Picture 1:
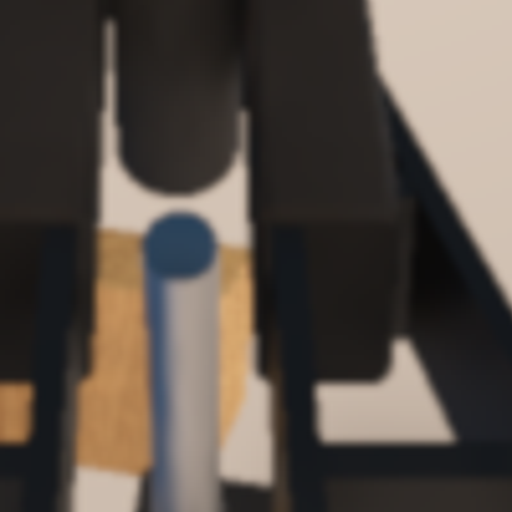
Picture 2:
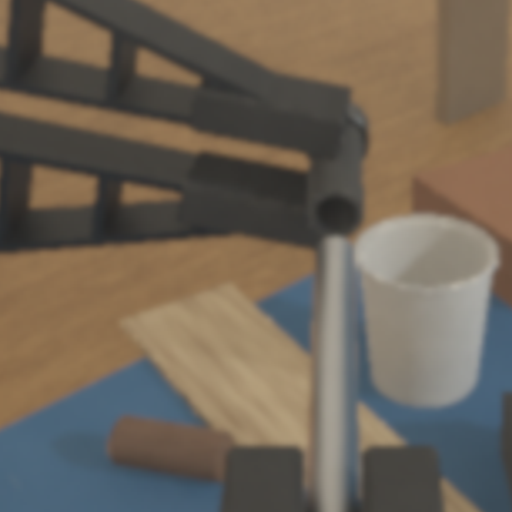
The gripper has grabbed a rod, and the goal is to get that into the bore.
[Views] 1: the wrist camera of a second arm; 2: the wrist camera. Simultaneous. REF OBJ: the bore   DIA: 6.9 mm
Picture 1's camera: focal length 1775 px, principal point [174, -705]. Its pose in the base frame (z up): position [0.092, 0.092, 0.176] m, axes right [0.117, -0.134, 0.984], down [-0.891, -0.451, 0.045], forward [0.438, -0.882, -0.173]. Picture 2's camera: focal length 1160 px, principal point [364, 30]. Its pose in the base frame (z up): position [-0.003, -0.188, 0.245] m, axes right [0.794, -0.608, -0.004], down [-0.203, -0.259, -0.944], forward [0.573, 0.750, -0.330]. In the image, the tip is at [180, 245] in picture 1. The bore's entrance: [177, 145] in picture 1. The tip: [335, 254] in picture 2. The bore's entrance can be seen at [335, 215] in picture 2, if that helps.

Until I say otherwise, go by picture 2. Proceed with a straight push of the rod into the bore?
Yes. It's lined up and straight, so slide it straight in.
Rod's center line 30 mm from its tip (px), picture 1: [185, 468]
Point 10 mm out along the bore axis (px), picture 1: [179, 230]
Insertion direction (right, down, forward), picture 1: [-0.02, -0.89, -0.45]
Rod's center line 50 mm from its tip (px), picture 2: [332, 496]
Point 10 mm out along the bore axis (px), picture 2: [335, 248]
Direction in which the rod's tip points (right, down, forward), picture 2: [-0.02, -0.35, 0.94]
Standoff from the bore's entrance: 12 mm
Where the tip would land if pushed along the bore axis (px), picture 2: [335, 215]
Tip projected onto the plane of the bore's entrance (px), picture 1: [177, 145]
